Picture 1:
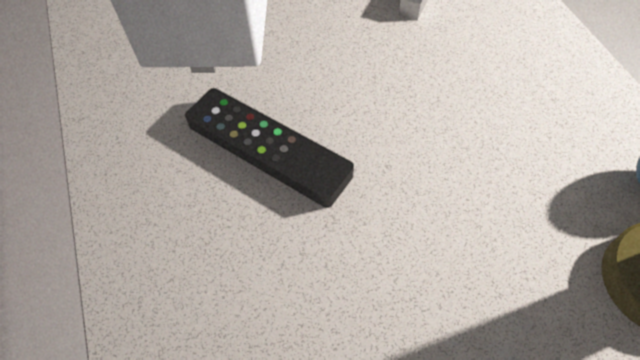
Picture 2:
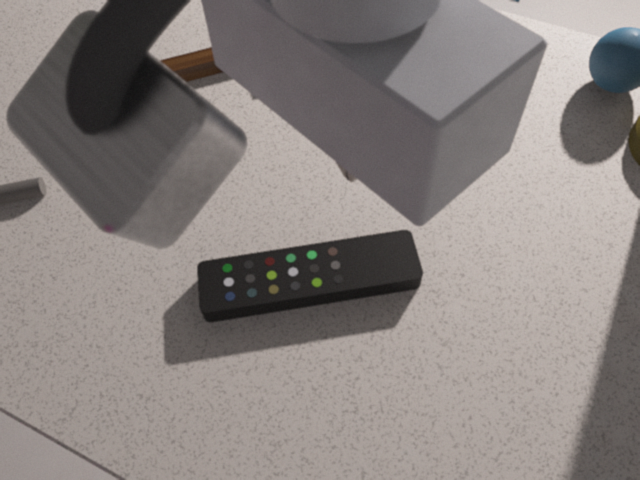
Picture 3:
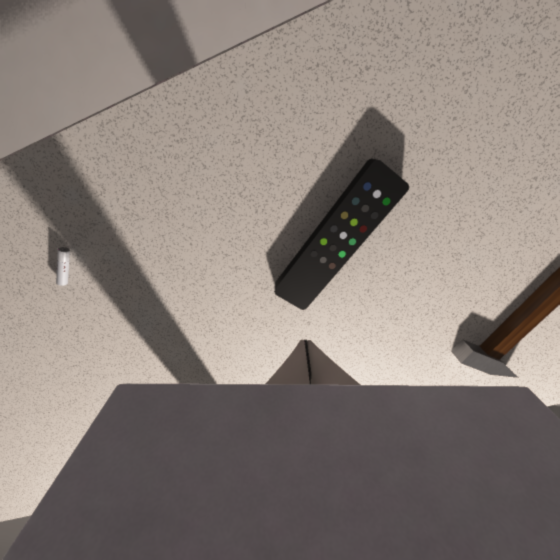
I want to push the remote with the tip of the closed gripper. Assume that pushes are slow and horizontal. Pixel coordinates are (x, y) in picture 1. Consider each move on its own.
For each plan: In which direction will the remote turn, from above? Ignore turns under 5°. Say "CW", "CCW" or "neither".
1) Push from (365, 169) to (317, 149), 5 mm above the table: neither
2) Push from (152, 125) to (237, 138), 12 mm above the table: CW
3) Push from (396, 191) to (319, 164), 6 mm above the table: neither
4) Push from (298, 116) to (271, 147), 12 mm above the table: CW
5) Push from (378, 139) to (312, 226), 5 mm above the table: CW
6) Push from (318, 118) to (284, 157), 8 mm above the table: CW
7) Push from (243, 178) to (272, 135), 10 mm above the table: neither
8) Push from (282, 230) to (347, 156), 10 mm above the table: CCW
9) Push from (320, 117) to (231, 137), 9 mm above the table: CCW
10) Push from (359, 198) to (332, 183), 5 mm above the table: neither
